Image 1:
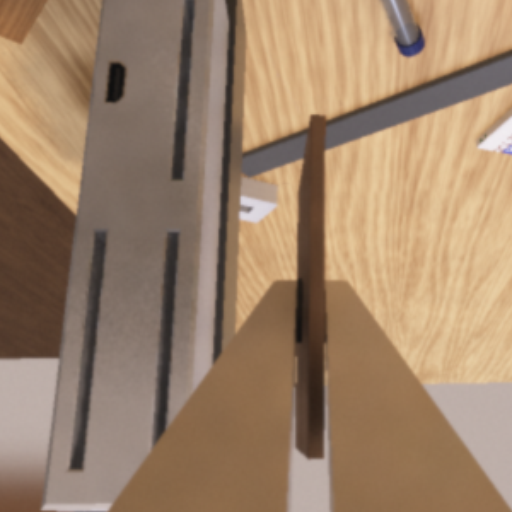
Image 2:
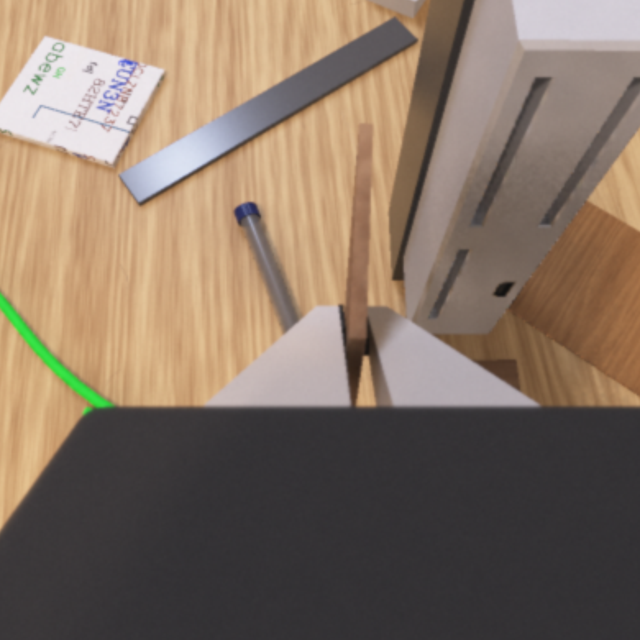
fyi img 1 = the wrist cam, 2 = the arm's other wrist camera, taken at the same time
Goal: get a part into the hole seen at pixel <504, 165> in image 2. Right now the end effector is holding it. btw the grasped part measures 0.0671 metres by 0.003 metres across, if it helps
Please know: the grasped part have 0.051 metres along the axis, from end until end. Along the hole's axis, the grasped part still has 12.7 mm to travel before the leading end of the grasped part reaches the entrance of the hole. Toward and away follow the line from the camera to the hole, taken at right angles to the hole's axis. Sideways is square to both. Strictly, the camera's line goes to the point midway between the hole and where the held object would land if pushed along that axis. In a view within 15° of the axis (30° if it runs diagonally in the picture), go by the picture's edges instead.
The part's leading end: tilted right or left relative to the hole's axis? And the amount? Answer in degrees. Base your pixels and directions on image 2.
right, 2°
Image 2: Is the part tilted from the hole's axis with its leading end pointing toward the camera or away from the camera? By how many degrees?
away, 9°
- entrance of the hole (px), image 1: (164, 343)
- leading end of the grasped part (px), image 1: (302, 316)
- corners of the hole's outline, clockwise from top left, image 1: (166, 230), (178, 231), (162, 468), (149, 468)
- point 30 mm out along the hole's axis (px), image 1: (139, 312)
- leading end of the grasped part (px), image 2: (357, 215)
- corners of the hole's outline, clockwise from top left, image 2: (536, 79), (552, 79), (481, 226), (470, 226)
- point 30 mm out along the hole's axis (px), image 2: (518, 271)
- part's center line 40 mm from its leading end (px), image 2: (351, 359)
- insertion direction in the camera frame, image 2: [0.00, -0.91, 0.42]
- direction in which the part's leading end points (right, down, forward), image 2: [0.07, -0.84, 0.54]
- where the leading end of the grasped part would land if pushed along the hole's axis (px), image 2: (356, 173)
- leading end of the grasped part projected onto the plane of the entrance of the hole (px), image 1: (302, 329)
